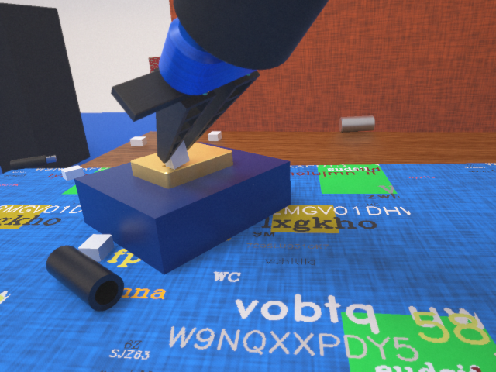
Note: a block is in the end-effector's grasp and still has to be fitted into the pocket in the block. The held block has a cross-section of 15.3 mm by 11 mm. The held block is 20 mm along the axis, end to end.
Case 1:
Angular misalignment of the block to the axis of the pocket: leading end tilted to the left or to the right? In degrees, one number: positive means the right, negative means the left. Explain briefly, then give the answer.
Leading end at x=178, y=163
10 mm back along its center line: x=174, y=152
If it were straight, that would be at x=176, y=151
The difference has a component of 2.1 px to the left
At about 1.33 px/mm, that's 2.1 / 1.33 = 1.6 mm
Its back end leans asin(1.6 / 10) = 9° that way, so its leading end points to the right
Answer: 9
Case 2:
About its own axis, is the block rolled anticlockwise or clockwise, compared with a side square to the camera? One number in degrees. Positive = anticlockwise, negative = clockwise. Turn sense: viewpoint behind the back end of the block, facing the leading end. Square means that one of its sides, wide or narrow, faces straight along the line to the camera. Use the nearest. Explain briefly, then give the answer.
Across its leading end, its midline runs from x=170, y=168 to x=185, y=159
Square to the camera, that would run from x=168, y=166 to x=187, y=160
So it's rolled about 31° anticlockwise
Answer: 31
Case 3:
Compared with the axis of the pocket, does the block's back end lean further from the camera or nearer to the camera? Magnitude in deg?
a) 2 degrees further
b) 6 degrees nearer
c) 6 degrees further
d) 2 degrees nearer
b
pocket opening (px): x=174, y=164
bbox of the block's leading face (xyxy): [166, 158, 189, 169]
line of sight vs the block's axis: 67 degrees
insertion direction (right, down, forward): [0.06, 0.93, 0.37]
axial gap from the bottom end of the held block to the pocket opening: 1.6 mm
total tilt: 11 degrees
